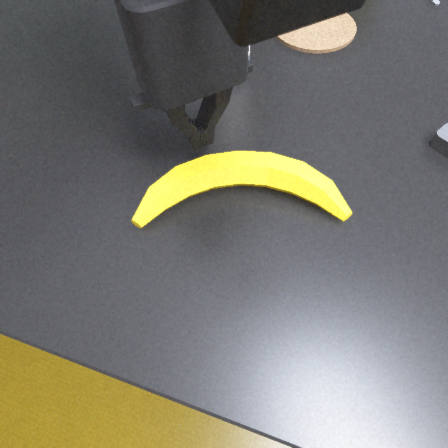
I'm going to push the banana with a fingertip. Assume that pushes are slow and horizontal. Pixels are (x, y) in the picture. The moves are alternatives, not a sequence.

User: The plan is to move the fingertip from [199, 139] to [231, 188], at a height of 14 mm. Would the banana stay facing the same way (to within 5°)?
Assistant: No.

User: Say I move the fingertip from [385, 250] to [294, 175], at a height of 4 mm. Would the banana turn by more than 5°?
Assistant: Yes

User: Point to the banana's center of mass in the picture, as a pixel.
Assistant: [239, 179]
